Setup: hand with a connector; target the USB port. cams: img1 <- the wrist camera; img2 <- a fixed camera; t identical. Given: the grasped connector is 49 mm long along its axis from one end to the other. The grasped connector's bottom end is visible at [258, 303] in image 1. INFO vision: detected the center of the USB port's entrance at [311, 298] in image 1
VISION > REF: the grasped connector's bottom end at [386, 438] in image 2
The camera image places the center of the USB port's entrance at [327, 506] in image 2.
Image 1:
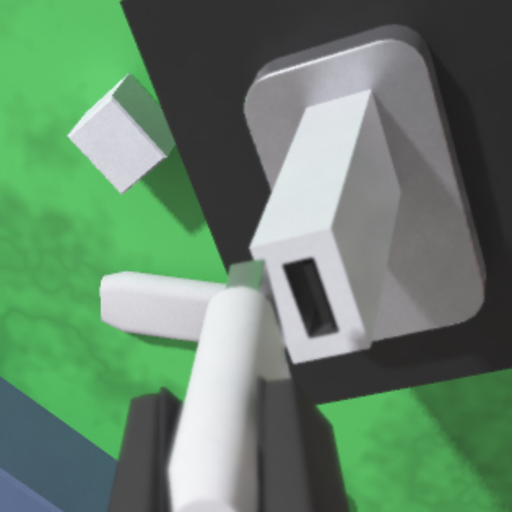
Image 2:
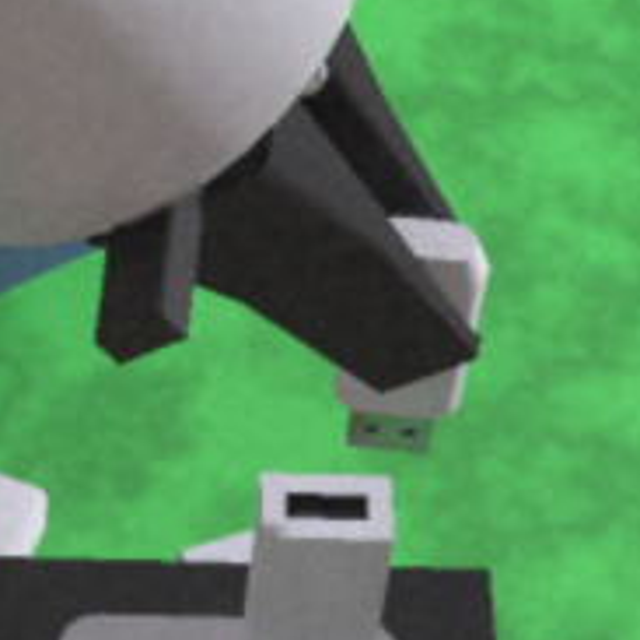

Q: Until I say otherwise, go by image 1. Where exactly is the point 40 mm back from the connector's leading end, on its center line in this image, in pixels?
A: [227, 493]
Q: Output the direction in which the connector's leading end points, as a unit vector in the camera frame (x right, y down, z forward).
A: [0.09, -0.58, 0.81]
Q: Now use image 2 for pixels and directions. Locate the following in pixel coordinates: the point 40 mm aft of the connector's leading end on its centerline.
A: [418, 279]
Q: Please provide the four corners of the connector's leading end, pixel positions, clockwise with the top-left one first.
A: [346, 420], [429, 429], [427, 456], [343, 447]
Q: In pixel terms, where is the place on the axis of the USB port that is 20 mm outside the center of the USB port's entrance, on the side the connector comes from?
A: [339, 421]
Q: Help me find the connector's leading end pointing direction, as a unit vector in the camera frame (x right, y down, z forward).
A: [0.02, 0.53, 0.85]
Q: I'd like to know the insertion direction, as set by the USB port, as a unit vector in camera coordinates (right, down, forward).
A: [0.01, 0.62, 0.79]
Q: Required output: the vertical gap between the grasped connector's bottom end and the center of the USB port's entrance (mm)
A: 13 mm
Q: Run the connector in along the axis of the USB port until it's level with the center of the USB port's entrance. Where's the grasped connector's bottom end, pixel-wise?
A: [377, 493]
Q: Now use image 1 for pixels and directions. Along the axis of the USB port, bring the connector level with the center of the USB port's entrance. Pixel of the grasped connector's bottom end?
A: [275, 255]
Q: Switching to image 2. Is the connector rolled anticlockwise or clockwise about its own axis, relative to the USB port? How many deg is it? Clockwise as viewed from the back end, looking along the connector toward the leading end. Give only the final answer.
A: Clockwise, 6°
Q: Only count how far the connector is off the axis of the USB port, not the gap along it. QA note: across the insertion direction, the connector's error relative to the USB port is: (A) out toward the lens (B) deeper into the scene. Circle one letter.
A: B
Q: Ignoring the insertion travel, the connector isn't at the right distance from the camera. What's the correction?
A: Bring it closer to the camera.
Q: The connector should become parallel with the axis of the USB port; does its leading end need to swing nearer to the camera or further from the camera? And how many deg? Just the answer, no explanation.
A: Nearer, 6°
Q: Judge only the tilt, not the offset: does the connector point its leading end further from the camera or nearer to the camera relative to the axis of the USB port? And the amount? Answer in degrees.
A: Further, 6°
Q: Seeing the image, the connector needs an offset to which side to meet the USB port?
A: The left
